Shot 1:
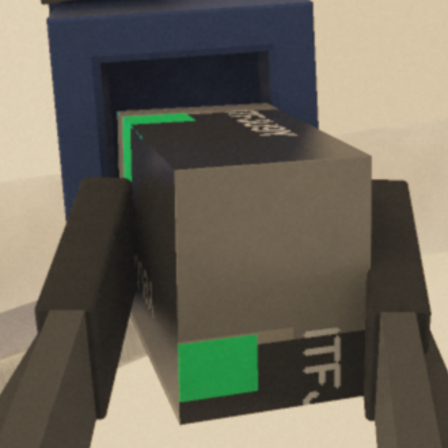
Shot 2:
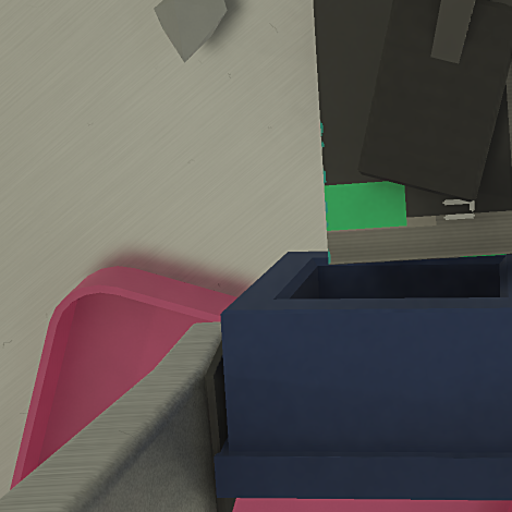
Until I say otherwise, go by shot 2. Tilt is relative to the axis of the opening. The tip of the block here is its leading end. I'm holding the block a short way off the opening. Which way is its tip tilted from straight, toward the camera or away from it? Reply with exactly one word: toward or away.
toward
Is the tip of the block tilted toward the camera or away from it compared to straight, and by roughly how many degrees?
Toward the camera, 11°
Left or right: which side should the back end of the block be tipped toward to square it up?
Right
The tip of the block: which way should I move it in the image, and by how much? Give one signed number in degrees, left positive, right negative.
2°
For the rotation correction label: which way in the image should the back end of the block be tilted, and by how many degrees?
Right, 2°
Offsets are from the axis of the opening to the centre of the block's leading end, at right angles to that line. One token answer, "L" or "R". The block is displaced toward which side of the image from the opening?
R
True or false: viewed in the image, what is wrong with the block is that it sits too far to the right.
True
